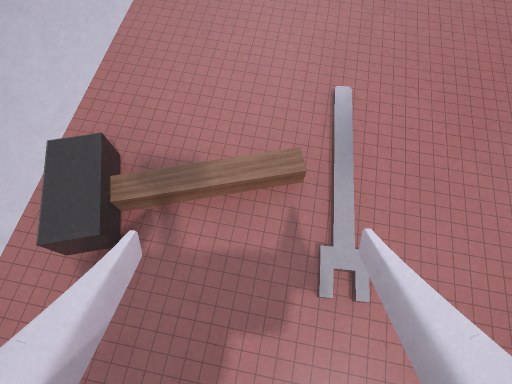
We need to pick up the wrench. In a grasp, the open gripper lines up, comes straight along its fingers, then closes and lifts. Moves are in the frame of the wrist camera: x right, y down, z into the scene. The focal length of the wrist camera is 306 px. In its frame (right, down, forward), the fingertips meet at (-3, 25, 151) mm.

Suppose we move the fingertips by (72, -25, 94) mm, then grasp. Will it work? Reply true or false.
true

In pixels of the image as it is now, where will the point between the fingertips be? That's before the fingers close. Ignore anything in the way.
(342, 191)

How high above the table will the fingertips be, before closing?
11 mm

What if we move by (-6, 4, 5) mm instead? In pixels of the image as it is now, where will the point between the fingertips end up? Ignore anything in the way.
(238, 248)

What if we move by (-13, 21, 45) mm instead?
(232, 263)

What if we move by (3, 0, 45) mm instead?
(256, 230)

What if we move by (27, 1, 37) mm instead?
(295, 233)
